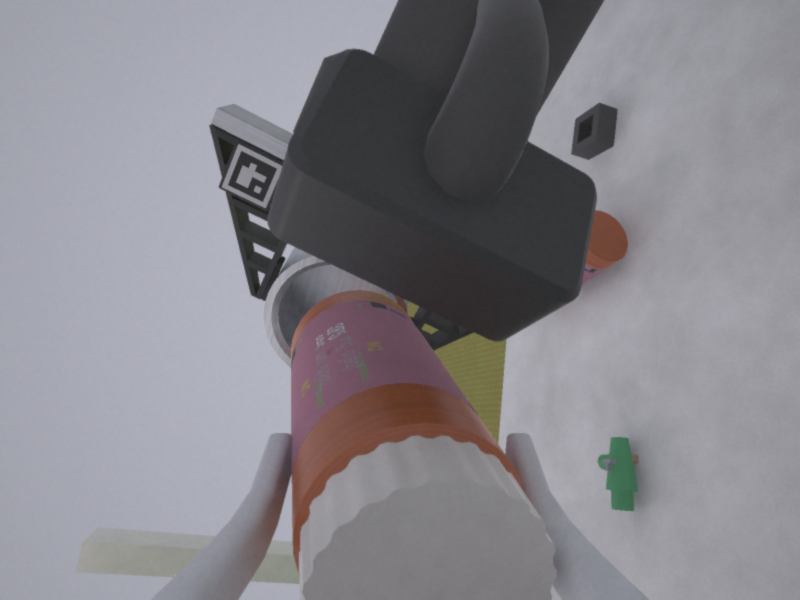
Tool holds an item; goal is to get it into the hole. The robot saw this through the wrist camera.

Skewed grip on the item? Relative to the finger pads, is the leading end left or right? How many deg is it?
Left, 11°
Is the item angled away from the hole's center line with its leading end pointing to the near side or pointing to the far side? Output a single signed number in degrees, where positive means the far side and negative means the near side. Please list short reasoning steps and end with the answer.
Leading end at [355, 349]
50 mm back along its center line: [379, 425]
If it were straight, that would be at [339, 451]
The difference has a component of 28.7 px to the near side
At about 3.52 px/mm, that's 28.7 / 3.52 = 8.2 mm
Its back end leans asin(8.2 / 50) = 9° that way, so its leading end points to the far side
Answer: 9
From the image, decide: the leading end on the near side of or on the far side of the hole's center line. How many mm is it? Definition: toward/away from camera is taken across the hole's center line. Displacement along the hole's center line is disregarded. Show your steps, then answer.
Leading end at [355, 349], hole at [336, 322]
Gap along the axis ≈ 20.7 mm
Pushed straight in, it lands at [359, 321]
Its miss has a component of 4.9 px to the near side
Scale that way ≈ 2.55 px/mm
Offset = 4.9 / 2.55 = 1.9 mm
Answer: Near side, 1.9 mm
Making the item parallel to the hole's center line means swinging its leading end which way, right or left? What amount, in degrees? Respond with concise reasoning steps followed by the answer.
Leading end at [355, 349]
50 mm back along its center line: [379, 425]
If it were straight, that would be at [339, 451]
The difference has a component of 33.9 px right
At about 4.28 px/mm, that's 33.9 / 4.28 = 7.9 mm
Its back end leans asin(7.9 / 50) = 9° that way, so its leading end points left
Answer: Right, 9°
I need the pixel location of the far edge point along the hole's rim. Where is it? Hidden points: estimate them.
[326, 371]
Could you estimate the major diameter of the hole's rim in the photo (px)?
118 px
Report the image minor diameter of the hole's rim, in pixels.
105 px
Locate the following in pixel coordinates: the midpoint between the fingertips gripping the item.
[399, 446]
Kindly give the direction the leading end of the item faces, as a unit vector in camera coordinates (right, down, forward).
[-0.19, -0.27, 0.94]
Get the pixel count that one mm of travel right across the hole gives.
2.8
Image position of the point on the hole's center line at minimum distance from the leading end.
[329, 350]
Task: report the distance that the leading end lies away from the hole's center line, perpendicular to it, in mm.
8.3 mm
